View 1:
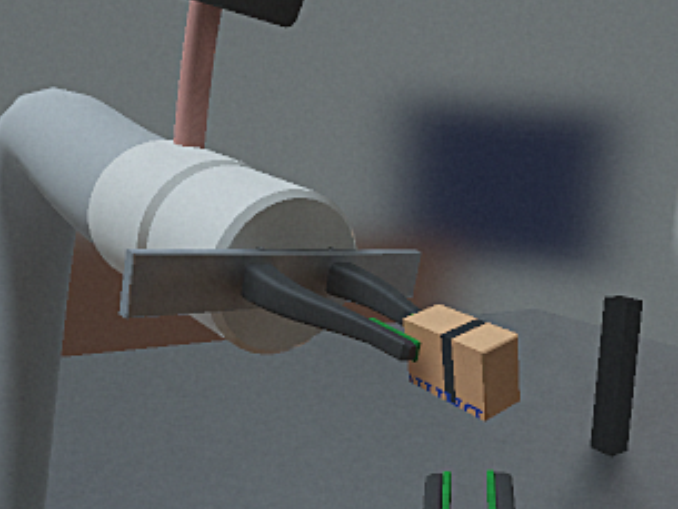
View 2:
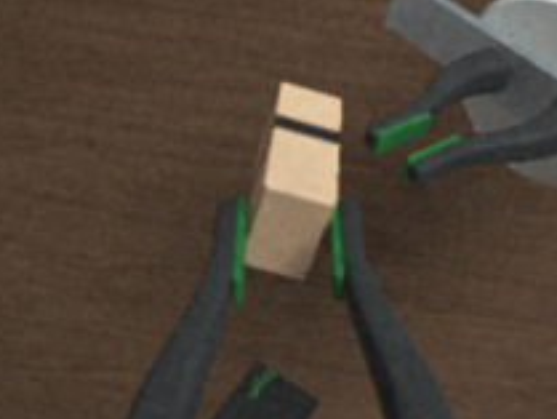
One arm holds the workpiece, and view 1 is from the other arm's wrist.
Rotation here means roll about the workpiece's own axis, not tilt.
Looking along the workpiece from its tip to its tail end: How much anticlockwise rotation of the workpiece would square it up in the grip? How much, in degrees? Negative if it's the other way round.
-16

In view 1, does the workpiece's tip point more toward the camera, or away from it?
toward
